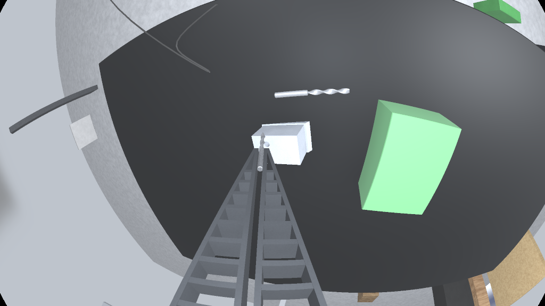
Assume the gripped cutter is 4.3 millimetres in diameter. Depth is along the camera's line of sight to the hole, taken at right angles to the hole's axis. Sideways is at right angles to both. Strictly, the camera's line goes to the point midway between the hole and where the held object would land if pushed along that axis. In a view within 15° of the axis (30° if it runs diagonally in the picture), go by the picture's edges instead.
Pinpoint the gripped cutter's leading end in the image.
[263, 134]
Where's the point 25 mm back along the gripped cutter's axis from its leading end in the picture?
[261, 148]
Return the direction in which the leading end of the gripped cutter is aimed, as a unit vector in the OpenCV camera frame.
[0.00, -0.53, 0.85]
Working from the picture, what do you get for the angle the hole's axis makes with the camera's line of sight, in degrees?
36
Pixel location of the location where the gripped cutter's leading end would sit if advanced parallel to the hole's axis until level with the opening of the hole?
[264, 133]
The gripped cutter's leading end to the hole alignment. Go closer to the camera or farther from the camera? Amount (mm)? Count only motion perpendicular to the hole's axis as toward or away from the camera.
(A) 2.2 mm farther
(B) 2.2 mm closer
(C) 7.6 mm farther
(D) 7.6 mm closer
C
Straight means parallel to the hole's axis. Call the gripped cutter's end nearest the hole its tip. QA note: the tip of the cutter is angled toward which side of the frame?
Left
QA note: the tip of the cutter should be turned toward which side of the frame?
Right
